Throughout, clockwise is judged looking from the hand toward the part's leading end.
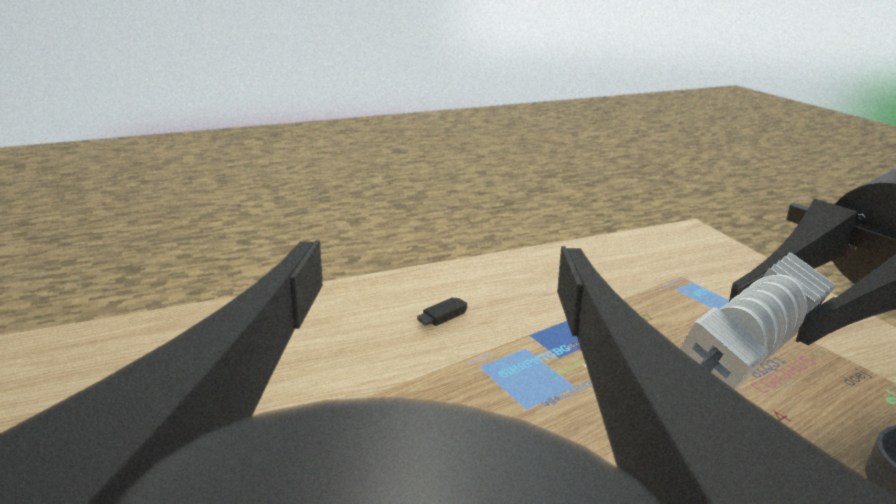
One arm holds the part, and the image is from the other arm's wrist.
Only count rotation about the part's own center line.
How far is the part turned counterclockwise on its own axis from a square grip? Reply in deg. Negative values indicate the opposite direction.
19.8
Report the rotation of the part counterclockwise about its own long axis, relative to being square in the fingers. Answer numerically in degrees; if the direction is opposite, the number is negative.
19.8
